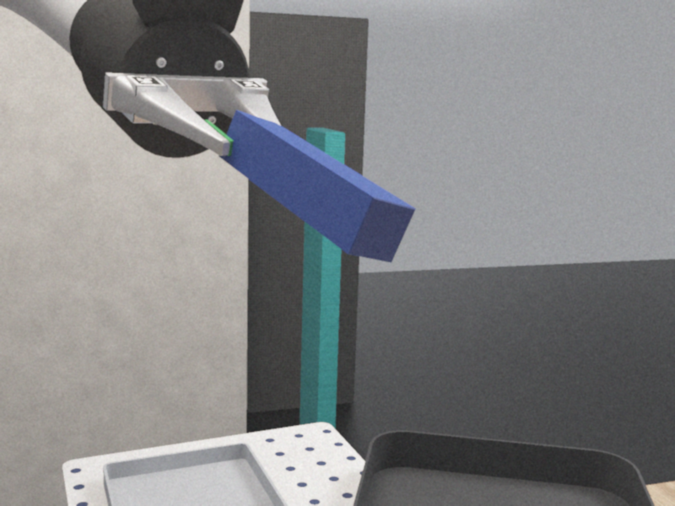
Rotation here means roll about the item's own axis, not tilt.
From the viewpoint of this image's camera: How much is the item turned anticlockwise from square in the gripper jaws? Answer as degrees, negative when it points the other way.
-16
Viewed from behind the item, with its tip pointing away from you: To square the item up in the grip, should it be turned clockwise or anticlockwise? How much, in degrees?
16° clockwise
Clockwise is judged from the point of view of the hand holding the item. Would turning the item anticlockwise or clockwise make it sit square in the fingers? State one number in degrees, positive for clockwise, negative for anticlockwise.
16
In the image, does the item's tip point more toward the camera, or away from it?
Toward
